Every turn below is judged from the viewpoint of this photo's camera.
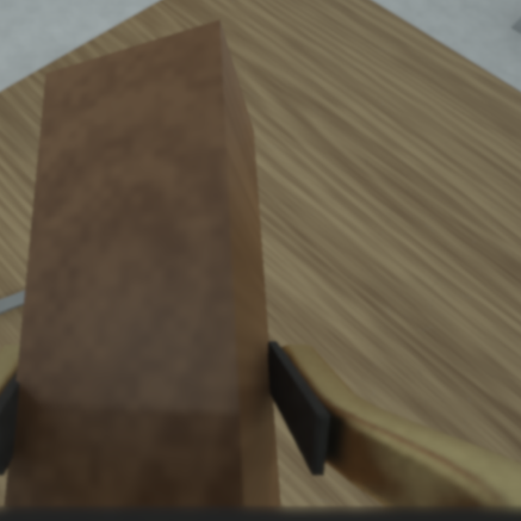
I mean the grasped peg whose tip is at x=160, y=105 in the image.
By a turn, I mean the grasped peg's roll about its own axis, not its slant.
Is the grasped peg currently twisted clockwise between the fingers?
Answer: No
